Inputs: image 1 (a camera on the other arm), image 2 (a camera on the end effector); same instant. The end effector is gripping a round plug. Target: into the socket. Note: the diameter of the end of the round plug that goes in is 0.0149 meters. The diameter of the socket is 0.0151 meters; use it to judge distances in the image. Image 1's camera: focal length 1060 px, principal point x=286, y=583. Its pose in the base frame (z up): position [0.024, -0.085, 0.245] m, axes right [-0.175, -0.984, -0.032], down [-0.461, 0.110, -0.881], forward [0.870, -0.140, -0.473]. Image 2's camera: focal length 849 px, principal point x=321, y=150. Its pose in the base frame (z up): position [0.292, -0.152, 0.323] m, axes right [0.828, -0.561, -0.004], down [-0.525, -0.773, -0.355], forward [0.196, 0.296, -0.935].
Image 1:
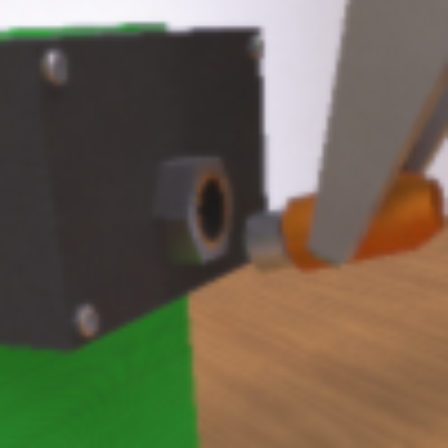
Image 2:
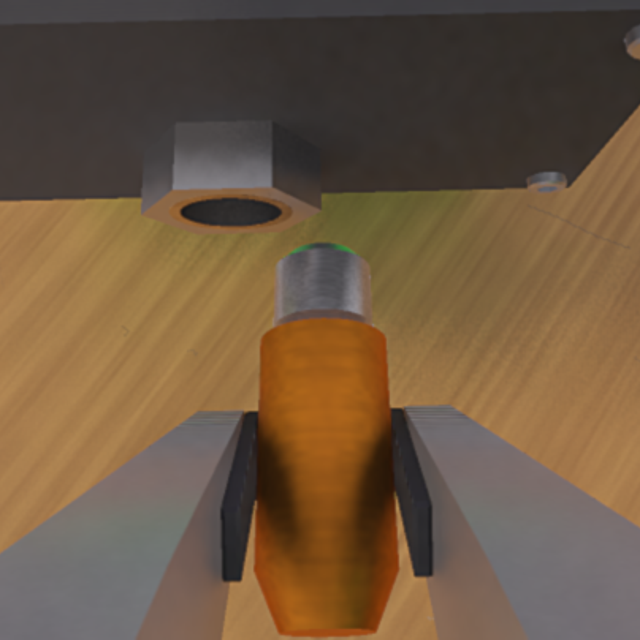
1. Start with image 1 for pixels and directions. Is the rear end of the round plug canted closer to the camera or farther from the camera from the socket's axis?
closer
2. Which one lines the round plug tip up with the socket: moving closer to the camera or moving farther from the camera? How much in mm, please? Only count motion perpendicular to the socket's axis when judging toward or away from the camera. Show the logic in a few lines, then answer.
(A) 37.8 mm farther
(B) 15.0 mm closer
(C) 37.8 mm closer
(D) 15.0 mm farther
Image 1: leading end at x=251, y=245, socket at x=211, y=210
Image 2: leading end at x=322, y=257, socket at x=231, y=212
Let g be the gap along the axis, d the offset away from image 1's camera, and s the offset downward in image 1
s ≈ 8.2 mm
In image 1 it looks 10.6 mm out along the axis: 0.9 g + 0.44 d - 0.01 s = 10.6
In image 2 it looks 14.3 mm across the axis (right is positive): 1.0 d - 0.08 s = 14.3
Solving: g = 4.6 mm, d = 15.0 mm
So: B
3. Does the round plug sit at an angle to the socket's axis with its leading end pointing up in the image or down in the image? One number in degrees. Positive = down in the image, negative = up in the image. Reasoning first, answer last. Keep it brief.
Leading end at x=251, y=245
50 mm back along its center line: x=432, y=205
If it were straight, that would be at x=436, y=254
The difference has a component of 48.3 px up in the image
At about 4.33 px/mm, that's 48.3 / 4.33 = 11.2 mm
Its rear end leans asin(11.2 / 50) = 13° that way, so its leading end points down in the image
So: +13
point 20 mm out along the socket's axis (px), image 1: x=285, y=212
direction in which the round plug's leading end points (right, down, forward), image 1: [-0.89, 0.05, 0.46]
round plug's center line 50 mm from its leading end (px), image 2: x=327, y=619
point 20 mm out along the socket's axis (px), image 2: x=229, y=351
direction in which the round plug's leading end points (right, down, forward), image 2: [-0.01, -0.83, 0.56]
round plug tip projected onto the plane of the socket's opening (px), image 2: x=321, y=230
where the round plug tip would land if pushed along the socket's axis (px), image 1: x=236, y=244
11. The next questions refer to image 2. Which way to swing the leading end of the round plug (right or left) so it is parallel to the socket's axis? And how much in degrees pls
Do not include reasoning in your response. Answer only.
left, 1°
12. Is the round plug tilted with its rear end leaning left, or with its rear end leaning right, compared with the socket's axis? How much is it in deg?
left, 1°
